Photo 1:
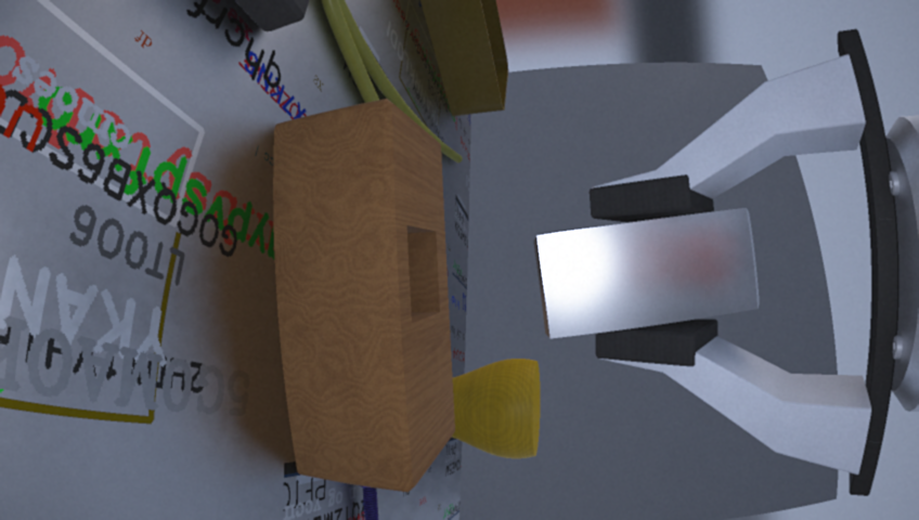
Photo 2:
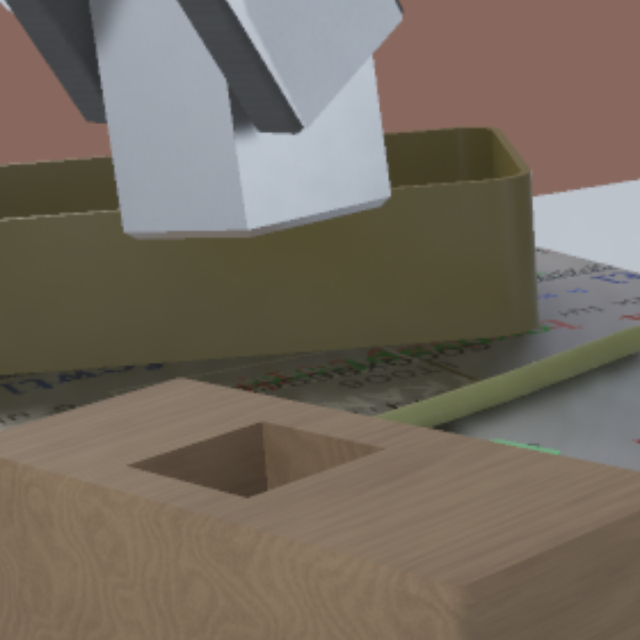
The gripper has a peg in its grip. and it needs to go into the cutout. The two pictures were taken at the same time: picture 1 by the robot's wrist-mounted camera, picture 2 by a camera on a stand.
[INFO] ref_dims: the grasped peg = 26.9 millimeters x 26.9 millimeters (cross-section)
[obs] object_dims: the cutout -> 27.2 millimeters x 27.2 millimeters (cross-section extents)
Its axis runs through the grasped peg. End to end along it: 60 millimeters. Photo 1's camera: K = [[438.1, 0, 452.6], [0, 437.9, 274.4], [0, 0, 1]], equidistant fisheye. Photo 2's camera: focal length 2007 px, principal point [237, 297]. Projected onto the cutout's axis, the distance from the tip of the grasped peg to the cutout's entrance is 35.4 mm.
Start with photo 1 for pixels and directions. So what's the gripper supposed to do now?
Tilt the peg's rear end 5° toward the bottom of the picture, pivoting on its tip. Move the peg 5 mm toward the top of the picture. Then push it straight in.
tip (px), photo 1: [542, 285]
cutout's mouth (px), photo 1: [425, 272]
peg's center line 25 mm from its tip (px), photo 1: [627, 273]
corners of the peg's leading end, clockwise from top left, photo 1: [533, 241], [539, 244], [549, 321], [545, 333]
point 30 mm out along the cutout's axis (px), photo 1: [523, 268]
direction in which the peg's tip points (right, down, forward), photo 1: [-0.96, 0.13, 0.26]
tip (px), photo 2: [257, 222]
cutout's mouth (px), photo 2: [255, 457]
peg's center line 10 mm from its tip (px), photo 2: [247, 152]
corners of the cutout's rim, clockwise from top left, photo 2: [125, 465], [262, 421], [386, 448], [247, 498]
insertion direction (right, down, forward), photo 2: [0.09, 0.97, 0.21]
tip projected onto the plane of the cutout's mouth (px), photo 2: [278, 462]
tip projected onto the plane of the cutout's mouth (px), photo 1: [425, 289]

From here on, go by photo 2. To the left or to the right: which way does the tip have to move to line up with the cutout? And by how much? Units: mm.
3 mm left

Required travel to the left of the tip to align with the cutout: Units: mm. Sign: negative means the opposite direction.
3

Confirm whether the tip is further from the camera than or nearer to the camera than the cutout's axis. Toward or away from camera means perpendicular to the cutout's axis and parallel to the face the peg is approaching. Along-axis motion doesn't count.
nearer

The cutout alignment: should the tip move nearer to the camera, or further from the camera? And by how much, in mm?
4 mm further
